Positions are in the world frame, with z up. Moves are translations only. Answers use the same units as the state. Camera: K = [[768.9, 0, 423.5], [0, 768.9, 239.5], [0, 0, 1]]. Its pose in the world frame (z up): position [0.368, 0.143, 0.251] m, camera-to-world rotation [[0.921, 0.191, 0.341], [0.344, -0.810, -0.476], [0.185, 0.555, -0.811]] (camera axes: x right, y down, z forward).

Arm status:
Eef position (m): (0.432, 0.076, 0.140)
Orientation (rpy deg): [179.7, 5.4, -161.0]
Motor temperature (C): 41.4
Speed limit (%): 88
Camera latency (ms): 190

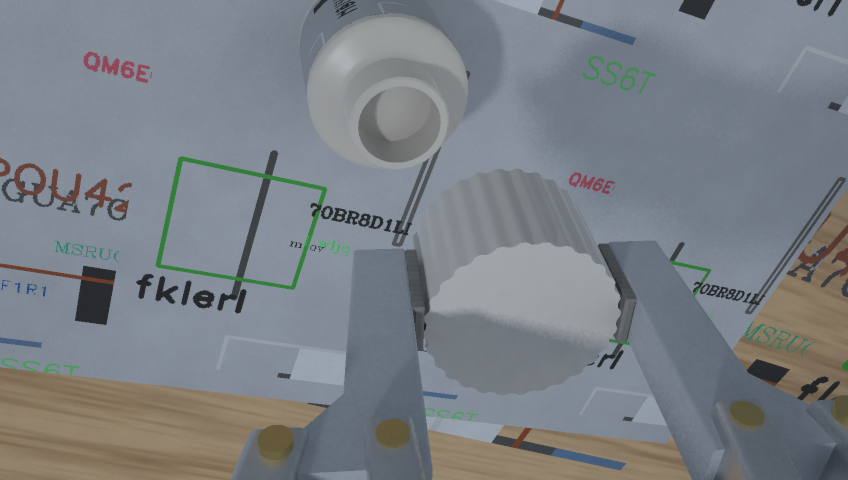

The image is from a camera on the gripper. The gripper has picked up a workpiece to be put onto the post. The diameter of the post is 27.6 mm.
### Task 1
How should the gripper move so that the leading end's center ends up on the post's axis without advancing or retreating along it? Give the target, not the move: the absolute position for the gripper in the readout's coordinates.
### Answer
(0.426, 0.067, 0.140)
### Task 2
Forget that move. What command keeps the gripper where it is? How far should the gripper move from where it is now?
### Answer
(0.000, 0.000, 0.000)
